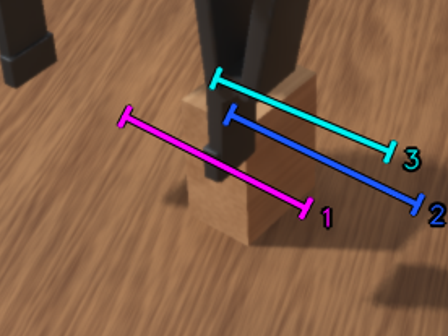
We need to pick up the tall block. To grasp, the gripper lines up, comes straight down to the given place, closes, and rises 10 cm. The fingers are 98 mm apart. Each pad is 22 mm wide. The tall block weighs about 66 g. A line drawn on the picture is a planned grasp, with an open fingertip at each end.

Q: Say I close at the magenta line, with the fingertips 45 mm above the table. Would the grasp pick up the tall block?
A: Yes.
